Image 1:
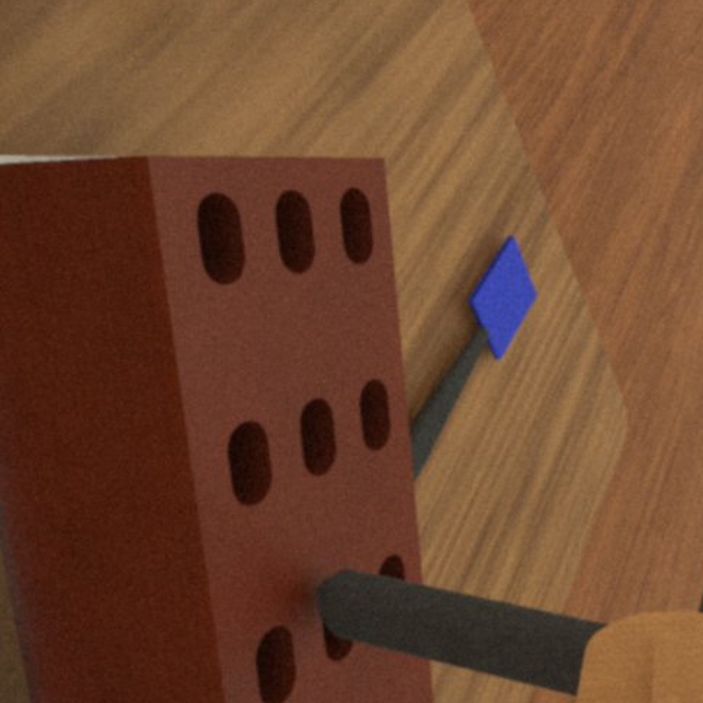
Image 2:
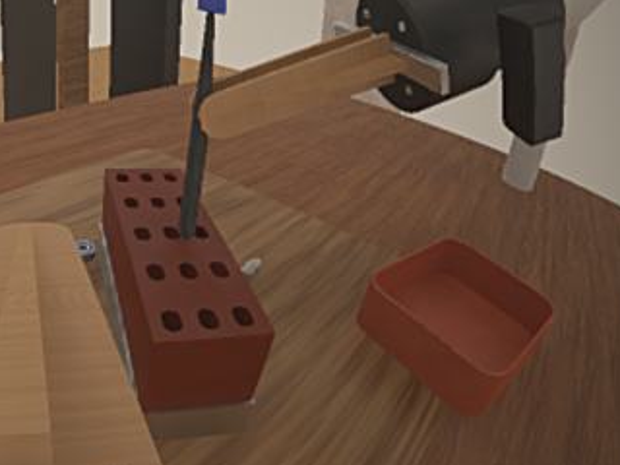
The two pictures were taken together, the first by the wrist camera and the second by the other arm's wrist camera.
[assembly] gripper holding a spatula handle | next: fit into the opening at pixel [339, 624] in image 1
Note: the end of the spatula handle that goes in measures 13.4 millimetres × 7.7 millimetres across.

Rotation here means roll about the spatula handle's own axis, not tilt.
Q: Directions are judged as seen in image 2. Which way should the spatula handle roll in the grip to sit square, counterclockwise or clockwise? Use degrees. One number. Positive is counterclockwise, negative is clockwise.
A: -4

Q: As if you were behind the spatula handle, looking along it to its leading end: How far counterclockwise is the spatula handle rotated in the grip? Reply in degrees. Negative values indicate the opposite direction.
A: 4

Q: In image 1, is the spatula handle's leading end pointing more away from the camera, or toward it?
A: away

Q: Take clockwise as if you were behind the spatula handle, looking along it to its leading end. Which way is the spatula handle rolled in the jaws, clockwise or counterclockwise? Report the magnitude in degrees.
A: counterclockwise, 4°

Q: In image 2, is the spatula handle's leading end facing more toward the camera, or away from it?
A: away
